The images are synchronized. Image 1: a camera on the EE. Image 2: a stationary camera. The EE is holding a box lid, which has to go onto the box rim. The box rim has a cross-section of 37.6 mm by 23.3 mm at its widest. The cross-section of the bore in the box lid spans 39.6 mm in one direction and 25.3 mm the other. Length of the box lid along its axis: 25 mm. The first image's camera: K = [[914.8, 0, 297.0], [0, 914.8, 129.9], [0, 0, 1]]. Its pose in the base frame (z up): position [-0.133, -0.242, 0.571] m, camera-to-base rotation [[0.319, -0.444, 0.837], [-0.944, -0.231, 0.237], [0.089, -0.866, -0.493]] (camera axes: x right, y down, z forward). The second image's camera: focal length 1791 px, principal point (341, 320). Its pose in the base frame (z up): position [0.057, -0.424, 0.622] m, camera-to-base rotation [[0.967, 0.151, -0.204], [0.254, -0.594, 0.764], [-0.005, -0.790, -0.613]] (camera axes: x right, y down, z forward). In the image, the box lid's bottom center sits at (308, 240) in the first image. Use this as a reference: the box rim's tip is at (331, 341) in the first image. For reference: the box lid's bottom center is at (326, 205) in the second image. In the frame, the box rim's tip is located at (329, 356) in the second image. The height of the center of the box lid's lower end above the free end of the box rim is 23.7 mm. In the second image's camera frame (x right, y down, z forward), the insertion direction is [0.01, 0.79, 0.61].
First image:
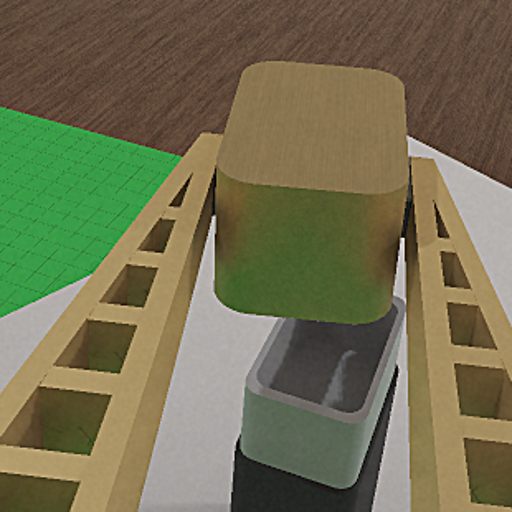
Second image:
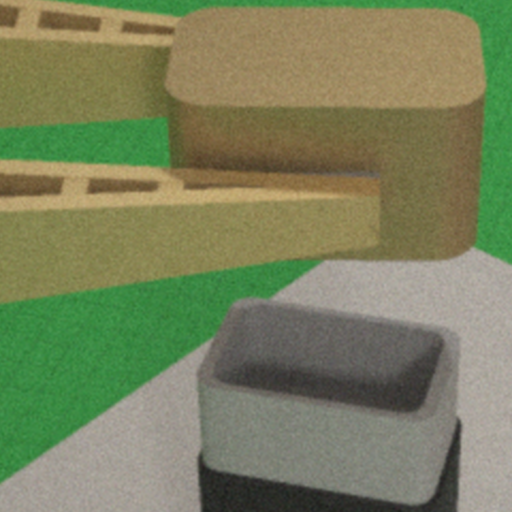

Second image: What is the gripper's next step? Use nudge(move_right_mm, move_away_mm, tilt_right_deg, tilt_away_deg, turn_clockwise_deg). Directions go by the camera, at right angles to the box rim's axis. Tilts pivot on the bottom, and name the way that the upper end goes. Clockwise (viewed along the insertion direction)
nudge(0.3, -6.6, -1, -2, 14)
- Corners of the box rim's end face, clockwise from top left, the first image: (304, 270), (410, 299), (363, 428), (239, 388)
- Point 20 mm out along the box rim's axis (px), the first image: (342, 259)
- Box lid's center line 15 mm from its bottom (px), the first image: (314, 170)
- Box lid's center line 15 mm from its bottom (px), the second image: (326, 117)
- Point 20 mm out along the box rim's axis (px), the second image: (328, 251)
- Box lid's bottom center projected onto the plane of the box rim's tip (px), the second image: (327, 330)
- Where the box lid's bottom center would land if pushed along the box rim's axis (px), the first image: (297, 338)

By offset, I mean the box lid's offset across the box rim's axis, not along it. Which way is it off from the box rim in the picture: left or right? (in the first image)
Left

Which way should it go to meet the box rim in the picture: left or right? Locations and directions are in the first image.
Right
